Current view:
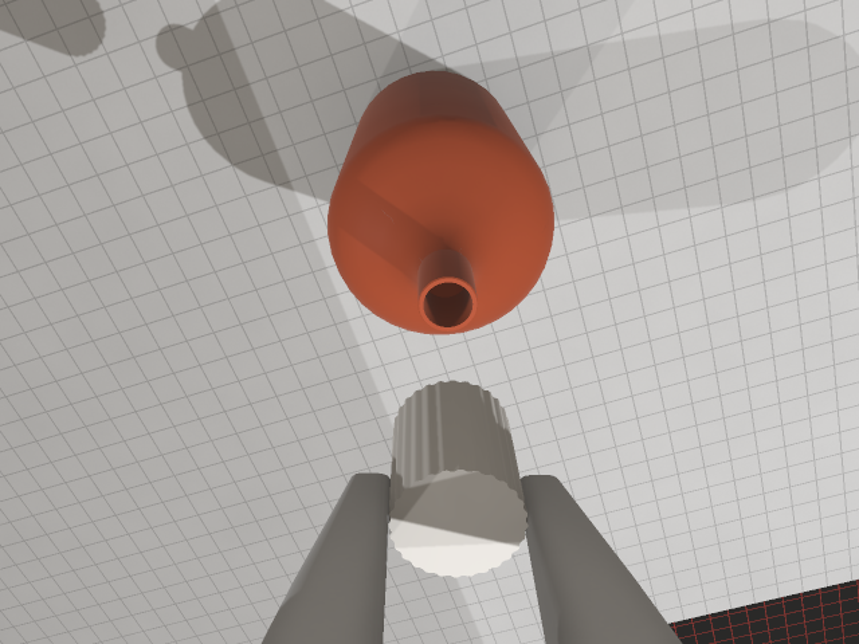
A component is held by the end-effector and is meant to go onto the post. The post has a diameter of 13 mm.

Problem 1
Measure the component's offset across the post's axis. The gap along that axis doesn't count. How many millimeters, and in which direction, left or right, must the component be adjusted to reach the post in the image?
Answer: 1.4 mm, right

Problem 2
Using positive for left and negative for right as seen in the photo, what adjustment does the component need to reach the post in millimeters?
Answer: -1.4 mm

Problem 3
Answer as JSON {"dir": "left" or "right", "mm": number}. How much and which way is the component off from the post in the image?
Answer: {"dir": "left", "mm": 1.4}

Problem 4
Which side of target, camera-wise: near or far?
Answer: Far.

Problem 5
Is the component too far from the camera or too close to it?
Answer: Too far from the camera, by 4.2 mm.
